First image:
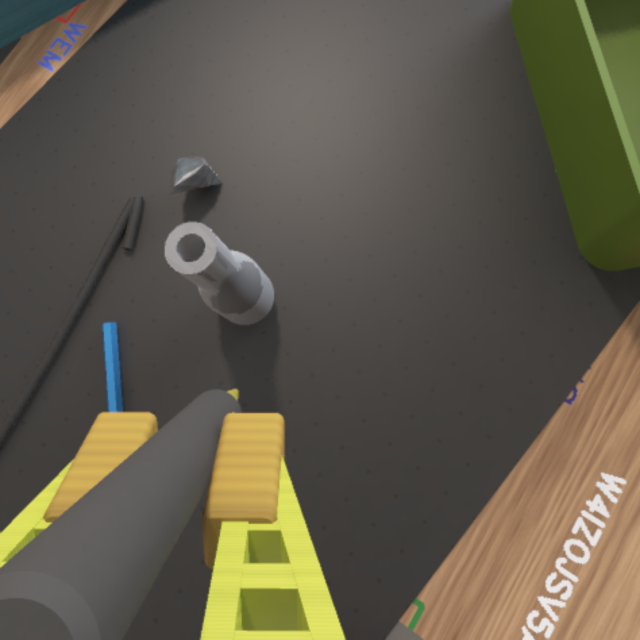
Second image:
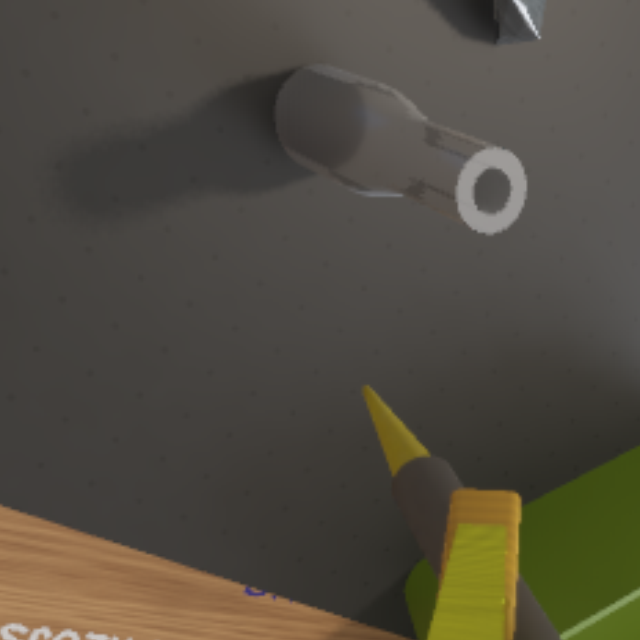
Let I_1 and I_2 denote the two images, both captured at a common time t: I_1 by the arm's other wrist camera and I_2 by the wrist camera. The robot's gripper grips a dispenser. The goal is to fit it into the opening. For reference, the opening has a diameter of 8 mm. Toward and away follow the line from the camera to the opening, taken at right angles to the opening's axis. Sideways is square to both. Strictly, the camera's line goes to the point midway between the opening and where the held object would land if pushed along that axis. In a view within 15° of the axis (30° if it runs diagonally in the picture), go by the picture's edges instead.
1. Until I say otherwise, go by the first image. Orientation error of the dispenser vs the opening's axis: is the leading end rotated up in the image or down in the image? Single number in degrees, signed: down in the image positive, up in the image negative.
-6
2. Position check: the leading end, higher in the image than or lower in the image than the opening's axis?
lower
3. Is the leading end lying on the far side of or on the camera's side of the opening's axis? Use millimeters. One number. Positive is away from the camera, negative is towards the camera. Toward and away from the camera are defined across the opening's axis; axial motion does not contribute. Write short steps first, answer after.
The first image: leading end at (235, 392), opening at (190, 247)
The second image: leading end at (366, 389), opening at (492, 191)
Let g be the gap along the axis, d the offset away from the first image's camera, and s the offset downward in the first image
s ≈ 23.6 mm
In the first image it looks -27.5 mm out along the axis: 0.38 g + 0.91 d - 0.17 s = -27.5
In the second image it looks -8.2 mm out along the axis: 0.56 g + 0.05 d - 0.83 s = -8.2
Solving: g = 23.5 mm, d = -35.6 mm
Answer: -35.6
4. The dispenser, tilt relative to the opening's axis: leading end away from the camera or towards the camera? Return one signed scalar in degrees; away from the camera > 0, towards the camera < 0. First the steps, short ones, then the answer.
Leading end at (235, 392)
50 mm back along its center line: (188, 449)
If it were straight, that would be at (154, 381)
The difference has a component of 62.4 px towards the camera
At about 7.2 px/mm, that's 62.4 / 7.2 = 8.7 mm
Its tail end leans asin(8.7 / 50) = 10° that way, so its leading end points away from the camera
Answer: 10
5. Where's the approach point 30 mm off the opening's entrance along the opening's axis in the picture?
(152, 213)
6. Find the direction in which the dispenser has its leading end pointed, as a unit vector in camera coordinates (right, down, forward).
[0.01, 0.10, 0.99]
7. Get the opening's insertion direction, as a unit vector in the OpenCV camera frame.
[0.11, 0.27, 0.96]
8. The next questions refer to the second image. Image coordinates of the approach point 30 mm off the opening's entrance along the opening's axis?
(591, 233)
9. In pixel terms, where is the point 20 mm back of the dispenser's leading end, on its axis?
(406, 456)
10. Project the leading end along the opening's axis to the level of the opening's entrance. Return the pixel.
(305, 341)
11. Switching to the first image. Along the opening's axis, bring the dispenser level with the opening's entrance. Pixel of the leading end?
(255, 394)
